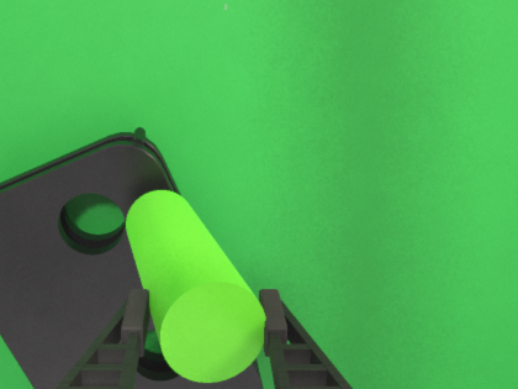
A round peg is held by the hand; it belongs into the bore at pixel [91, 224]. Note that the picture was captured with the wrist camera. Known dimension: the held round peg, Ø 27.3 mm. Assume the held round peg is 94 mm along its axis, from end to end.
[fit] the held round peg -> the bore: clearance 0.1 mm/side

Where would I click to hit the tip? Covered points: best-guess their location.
(160, 223)
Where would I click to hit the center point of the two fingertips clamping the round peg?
(204, 302)
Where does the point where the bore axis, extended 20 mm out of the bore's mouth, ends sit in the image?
(85, 244)
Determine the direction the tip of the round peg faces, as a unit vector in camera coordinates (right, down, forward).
[-0.21, -0.22, 0.95]
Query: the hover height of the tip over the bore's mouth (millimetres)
11.3
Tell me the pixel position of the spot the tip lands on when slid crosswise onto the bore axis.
(88, 235)
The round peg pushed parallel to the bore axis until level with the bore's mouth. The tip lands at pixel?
(160, 213)
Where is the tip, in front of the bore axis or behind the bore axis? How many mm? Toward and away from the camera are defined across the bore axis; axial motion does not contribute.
10.0 mm in front
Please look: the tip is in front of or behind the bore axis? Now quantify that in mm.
10.0 mm in front
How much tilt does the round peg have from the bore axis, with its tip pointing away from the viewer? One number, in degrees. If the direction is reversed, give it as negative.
7
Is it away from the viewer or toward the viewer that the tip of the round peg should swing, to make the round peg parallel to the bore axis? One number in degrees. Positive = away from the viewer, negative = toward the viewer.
-7
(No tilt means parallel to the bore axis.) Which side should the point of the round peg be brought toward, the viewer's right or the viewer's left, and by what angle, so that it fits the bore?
The viewer's right, 8°
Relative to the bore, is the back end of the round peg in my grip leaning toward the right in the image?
Yes
